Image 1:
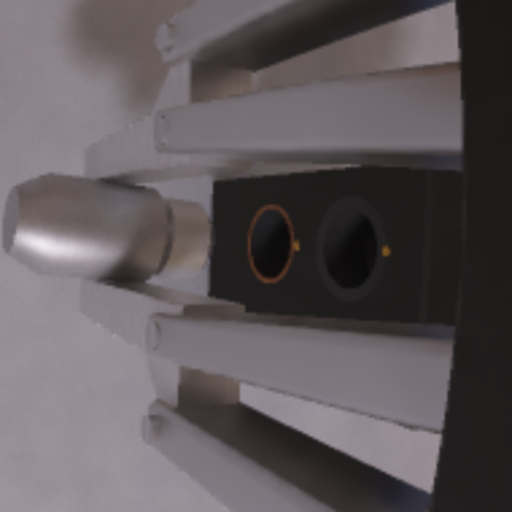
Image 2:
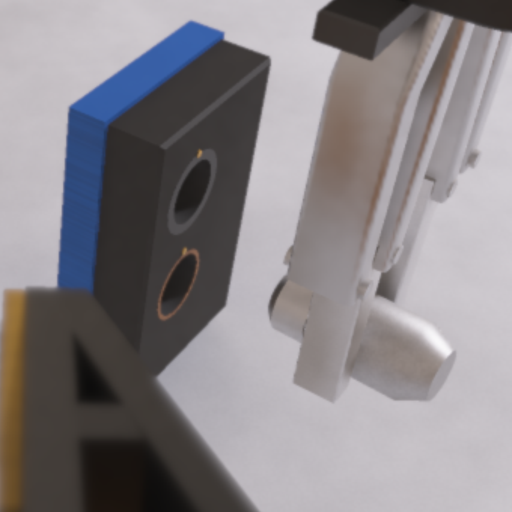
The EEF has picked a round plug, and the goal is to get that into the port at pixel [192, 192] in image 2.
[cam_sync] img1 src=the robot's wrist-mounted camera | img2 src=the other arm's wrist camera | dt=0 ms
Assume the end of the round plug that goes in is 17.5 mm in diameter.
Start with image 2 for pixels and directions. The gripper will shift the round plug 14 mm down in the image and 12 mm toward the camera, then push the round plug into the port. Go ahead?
No. That move goes the wrong way. Swing the round plug's tail end 4° away from the camera, pivoting on its tip. Move the round plug 14 mm up in the image and 12 mm toward the camera. Then guide it straight in.
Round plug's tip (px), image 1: (199, 241)
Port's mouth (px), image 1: (349, 248)
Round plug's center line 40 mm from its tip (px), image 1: (27, 221)
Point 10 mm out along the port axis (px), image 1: (316, 247)
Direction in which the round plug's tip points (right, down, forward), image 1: [0.92, 0.08, 0.38]
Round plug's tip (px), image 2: (281, 293)
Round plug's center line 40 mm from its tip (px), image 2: (427, 368)
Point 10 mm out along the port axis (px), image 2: (226, 207)
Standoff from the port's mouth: 29 mm
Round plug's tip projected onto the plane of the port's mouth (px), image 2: (184, 248)
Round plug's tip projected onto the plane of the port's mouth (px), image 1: (299, 245)
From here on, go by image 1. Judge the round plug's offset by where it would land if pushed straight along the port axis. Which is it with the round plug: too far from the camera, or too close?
Too far from the camera, 19 mm.
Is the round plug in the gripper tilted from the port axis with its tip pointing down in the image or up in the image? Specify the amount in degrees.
Down, 4°
